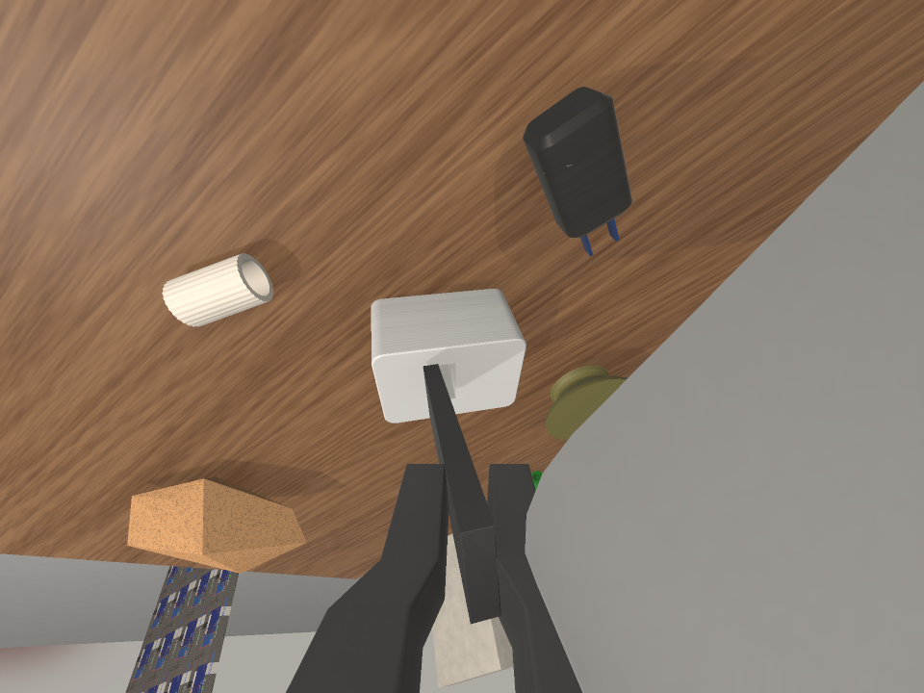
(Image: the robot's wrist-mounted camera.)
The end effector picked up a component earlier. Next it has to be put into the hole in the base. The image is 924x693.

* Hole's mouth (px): [447, 382]
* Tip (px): [433, 390]
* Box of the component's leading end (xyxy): [422, 363, 443, 415]
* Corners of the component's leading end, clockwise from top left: [422, 365], [438, 363], [443, 413], [429, 415]
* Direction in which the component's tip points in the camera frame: [-0.20, -0.31, 0.93]
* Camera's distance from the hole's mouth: 16.5 cm
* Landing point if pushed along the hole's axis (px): [431, 378]

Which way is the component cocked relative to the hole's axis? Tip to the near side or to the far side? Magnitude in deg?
27° to the far side

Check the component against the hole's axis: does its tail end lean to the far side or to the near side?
Near side

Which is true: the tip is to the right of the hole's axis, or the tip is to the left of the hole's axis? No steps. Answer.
Left

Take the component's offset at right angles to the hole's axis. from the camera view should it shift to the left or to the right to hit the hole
to the right

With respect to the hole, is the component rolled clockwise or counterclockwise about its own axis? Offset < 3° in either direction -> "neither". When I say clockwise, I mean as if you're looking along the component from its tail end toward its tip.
neither

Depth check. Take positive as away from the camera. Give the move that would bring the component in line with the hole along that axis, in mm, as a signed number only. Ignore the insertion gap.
+6

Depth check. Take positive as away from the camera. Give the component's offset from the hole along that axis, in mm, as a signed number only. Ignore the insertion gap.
-6
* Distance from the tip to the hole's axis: 9 mm
